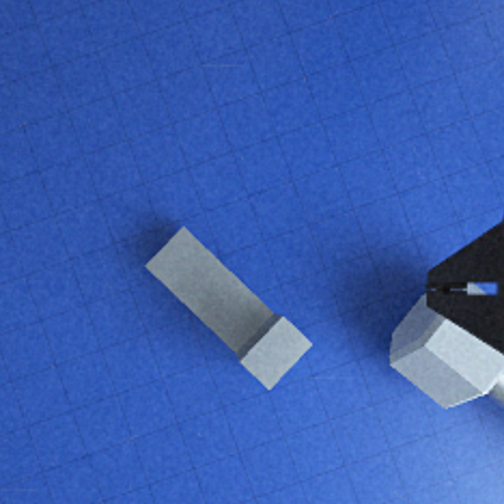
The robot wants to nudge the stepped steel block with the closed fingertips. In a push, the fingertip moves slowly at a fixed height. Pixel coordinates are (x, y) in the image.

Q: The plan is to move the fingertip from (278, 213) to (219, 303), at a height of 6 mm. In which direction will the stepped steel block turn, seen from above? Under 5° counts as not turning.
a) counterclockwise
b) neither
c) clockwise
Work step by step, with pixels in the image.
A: In the image, it goes mostly down.
The center of mass is at (238, 317).
The push's line passes left of the center of mass.
Pushing down, left of the center of mass, turns it counterclockwise.
Answer: a
